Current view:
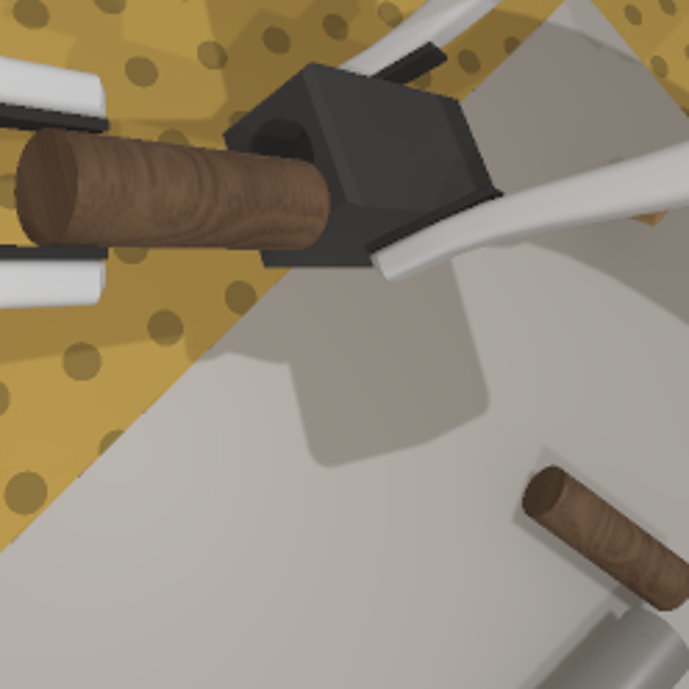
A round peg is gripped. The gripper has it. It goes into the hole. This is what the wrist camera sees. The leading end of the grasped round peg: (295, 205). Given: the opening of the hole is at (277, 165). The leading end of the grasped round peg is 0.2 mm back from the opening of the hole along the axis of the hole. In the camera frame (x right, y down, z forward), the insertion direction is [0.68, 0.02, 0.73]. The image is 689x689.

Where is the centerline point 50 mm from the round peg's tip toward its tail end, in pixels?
(89, 190)
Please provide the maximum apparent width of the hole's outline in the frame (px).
98 px
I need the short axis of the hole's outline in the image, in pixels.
69 px
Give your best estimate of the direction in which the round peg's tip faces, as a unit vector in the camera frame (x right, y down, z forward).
[0.68, 0.02, 0.73]
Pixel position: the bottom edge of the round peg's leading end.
(290, 250)
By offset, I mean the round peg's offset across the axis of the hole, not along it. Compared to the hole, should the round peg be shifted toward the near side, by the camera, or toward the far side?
Toward the far side, 6.3 mm.
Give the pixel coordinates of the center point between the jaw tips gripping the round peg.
(94, 190)
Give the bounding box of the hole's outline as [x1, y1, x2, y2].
[243, 117, 313, 214]
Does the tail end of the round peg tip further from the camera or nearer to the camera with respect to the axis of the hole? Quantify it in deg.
0 degrees
